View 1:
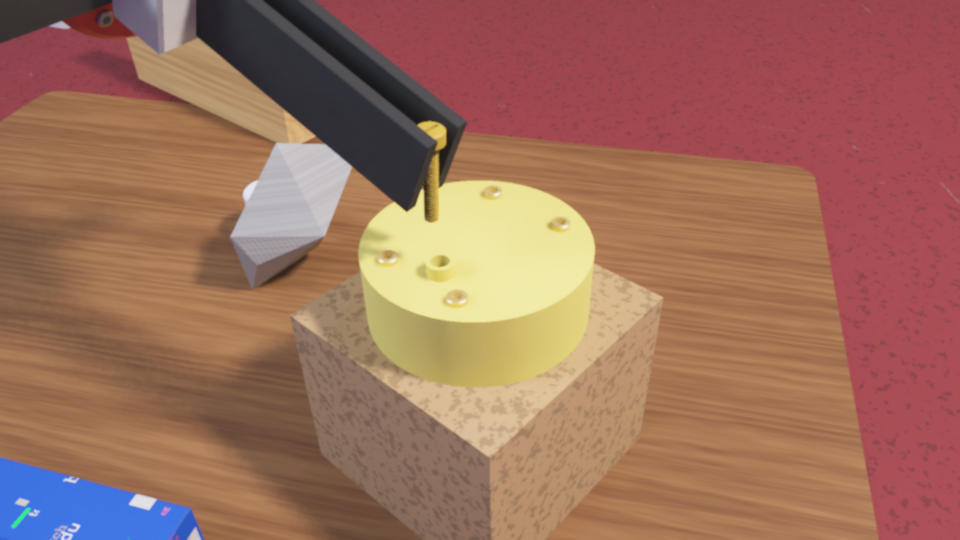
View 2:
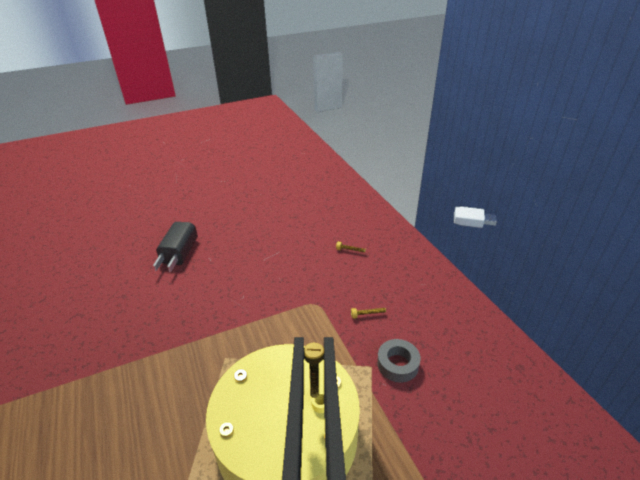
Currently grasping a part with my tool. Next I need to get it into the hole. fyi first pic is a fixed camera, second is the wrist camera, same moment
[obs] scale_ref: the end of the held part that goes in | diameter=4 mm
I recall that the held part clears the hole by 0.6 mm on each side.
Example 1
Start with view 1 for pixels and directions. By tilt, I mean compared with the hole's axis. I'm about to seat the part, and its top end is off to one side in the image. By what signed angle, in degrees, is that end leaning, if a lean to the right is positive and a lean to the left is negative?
2°
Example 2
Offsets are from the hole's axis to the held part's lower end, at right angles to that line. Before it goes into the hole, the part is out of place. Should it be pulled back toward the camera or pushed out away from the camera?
Pulled back
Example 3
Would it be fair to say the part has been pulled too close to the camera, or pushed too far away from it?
pushed
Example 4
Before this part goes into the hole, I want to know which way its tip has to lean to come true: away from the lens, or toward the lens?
Toward the lens
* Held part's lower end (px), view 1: (431, 218)
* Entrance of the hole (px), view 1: (440, 261)
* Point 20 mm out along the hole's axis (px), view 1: (436, 196)
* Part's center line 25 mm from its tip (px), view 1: (429, 134)
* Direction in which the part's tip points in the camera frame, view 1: [-0.02, 0.75, 0.66]
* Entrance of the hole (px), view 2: (320, 399)
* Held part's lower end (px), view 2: (314, 394)
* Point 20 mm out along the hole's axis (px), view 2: (319, 371)
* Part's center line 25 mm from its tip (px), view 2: (313, 352)
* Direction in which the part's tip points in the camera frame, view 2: [0.00, 0.82, 0.57]
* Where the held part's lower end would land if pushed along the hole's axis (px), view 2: (315, 408)
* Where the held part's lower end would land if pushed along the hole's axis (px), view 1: (433, 251)
